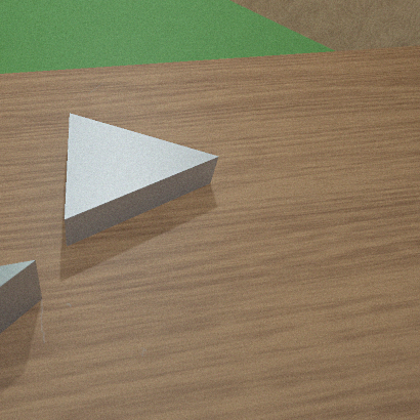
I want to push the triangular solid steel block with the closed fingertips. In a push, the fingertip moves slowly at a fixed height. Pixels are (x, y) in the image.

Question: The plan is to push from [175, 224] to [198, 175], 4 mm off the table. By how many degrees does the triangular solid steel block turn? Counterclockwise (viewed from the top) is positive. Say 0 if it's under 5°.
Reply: 19
